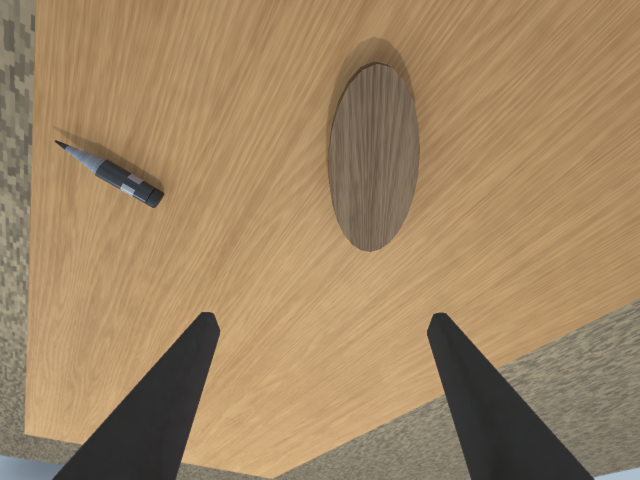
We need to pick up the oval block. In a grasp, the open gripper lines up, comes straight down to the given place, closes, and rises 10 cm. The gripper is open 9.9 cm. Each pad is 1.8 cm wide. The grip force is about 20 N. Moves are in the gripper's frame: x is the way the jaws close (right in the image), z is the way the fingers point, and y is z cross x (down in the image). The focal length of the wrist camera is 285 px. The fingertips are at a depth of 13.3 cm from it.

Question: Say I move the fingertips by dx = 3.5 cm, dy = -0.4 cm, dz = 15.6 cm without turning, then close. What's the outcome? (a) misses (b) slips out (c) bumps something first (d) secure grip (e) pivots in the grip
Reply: d

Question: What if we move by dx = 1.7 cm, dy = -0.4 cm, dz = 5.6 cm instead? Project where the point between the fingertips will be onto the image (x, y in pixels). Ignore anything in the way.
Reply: (350, 242)

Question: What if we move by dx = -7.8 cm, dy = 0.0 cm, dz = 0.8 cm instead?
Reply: (164, 307)
